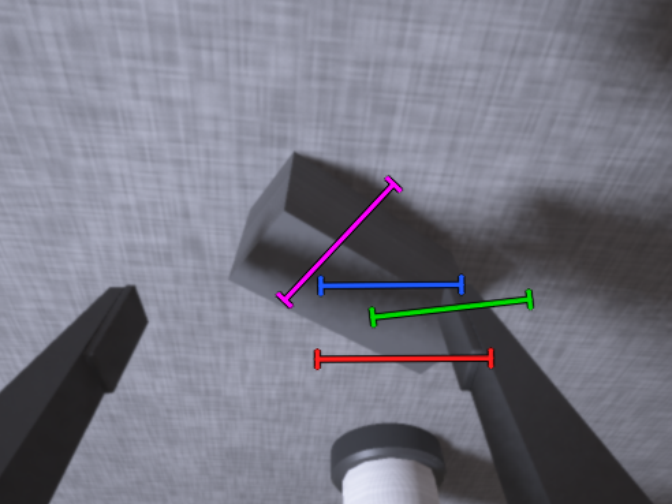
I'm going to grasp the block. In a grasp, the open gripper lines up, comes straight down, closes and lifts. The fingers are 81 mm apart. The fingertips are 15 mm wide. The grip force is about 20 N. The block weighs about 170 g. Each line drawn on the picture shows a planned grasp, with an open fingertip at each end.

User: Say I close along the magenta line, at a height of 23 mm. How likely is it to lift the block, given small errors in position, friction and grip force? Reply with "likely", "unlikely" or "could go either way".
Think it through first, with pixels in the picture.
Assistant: Open fingertips: (284, 300) and (393, 184)
Way in: clear.
The fingers overlap it by 26 mm from their tips.
Width at the pads: 38 mm
Once gripped, the pads press on it head-on.
Weight: about 170 g
Center of mass: (358, 264), 14 mm horizontally from the middle of where it's gripped
The pads can hold that.
Answer: likely
